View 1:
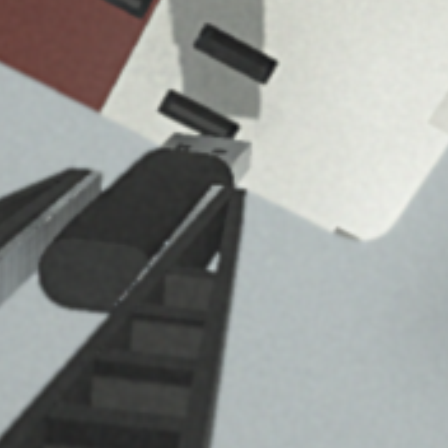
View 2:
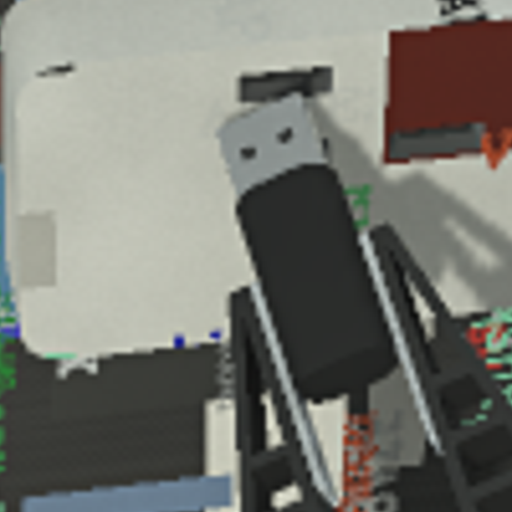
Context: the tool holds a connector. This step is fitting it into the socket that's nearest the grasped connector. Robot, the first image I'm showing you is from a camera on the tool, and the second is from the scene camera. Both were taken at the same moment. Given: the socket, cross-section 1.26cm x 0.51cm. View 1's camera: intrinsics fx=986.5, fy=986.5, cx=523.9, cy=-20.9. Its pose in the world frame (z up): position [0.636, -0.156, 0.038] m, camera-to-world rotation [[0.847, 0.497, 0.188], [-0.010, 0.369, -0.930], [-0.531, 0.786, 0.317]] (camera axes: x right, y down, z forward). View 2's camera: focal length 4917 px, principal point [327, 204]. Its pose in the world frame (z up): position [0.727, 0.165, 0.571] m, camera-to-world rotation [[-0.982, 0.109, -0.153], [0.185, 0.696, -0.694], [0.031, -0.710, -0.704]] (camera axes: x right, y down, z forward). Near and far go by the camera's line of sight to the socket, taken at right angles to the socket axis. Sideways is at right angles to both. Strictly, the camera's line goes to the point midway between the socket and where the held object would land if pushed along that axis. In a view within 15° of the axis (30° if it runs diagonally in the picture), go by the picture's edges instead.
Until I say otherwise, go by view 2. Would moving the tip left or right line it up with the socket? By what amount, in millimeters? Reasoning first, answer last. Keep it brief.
Tip at [261, 117], socket at [285, 84]
Gap along the axis ≈ 5.7 mm
Pushed straight in, it lands at [253, 88]
Its miss has a component of 31.6 px left
Scale that way ≈ 7.68 px/mm
Offset = 31.6 / 7.68 = 4.1 mm
Answer: Right, 4.1 mm
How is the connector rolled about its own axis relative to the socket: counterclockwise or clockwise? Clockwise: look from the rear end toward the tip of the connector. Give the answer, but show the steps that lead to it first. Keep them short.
Across its tip, its midline runs from [219, 136] to [303, 98]
Matched to the socket, that would run from [216, 126] to [305, 109]
So it's rolled about 25° counterclockwise
Answer: Counterclockwise
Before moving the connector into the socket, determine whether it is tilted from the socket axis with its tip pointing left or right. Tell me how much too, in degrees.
Left, 4°
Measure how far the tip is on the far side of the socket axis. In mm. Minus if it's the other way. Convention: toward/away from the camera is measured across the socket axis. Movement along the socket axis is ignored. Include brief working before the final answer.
View 2: tip at [261, 117], socket at [285, 84]
View 1: tip at [212, 150], socket at [199, 118]
Let g be the gap along the axis, d the offset away from view 2's camera, and s the offset to the right in view 2
s ≈ -4.1 mm
In view 2 it looks 3.3 mm out along the axis: 0.7 g + 0.71 d = 3.3
In view 1 it looks 3.1 mm out along the axis: 0.57 g - 0.8 d + 0.2 s = 3.1
Solving: g = 5.6 mm, d = -0.9 mm
Answer: -0.9
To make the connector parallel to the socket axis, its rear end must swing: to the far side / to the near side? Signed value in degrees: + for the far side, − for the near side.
-11
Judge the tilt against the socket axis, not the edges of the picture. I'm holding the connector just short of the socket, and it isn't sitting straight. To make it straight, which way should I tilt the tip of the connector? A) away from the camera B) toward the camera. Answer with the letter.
A
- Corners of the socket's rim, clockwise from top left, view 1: [169, 87], [242, 125], [228, 149], [155, 111]
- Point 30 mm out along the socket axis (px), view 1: [125, 235]
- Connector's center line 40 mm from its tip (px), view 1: [100, 273]
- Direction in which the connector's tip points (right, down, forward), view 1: [0.00, -0.18, 0.98]
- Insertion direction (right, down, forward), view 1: [0.01, -0.37, 0.93]
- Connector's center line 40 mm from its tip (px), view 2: [346, 369]
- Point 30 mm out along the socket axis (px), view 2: [328, 246]
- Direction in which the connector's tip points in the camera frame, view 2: [-0.27, -0.79, 0.54]
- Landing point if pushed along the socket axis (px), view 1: [223, 131]
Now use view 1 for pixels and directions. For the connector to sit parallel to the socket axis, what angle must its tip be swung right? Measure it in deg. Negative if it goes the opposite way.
-6
